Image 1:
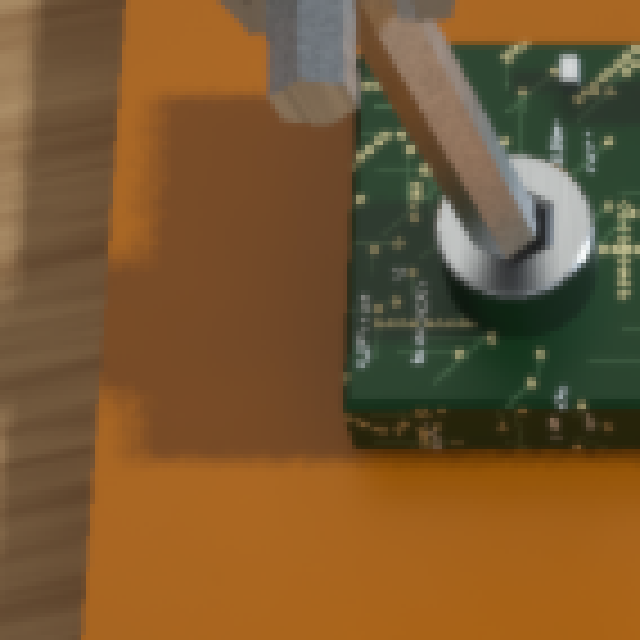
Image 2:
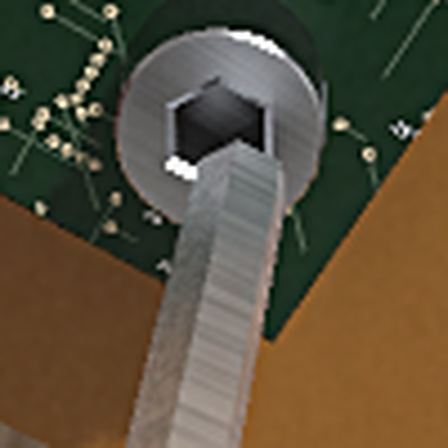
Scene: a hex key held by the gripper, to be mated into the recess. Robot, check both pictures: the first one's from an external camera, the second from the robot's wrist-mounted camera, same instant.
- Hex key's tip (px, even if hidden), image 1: (505,228)
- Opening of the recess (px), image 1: (513,224)
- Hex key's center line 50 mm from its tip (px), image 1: (388,20)
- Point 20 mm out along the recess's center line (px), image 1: (500,147)
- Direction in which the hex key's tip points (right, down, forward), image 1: [0.16, 0.33, 0.93]
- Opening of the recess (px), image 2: (219,137)
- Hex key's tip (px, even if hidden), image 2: (242,180)
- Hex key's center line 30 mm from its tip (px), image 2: (197,385)
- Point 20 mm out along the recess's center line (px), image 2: (210,233)
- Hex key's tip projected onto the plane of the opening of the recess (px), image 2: (244,158)
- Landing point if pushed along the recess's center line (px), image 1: (508,246)
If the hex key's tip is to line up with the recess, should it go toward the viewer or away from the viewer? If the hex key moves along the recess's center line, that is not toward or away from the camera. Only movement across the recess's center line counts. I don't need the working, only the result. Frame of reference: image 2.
Toward
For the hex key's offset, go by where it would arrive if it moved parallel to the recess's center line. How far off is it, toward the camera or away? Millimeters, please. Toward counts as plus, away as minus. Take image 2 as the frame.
-2 mm
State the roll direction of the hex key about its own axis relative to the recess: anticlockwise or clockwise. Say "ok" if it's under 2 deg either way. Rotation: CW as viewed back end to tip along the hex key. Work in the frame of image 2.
Anticlockwise
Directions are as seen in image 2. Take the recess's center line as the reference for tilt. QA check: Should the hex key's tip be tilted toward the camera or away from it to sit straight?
The tip should be tilted 9° away from the camera.
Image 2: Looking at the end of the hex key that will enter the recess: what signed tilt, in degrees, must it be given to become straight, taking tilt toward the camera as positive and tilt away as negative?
-9°
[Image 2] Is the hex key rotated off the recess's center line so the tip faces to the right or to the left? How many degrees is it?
Right, 5 deg
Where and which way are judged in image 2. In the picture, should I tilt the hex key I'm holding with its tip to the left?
Yes
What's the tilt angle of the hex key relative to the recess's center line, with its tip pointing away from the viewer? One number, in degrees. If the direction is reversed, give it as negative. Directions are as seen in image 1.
-2
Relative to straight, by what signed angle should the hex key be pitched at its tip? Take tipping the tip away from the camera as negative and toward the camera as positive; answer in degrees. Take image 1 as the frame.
-2°
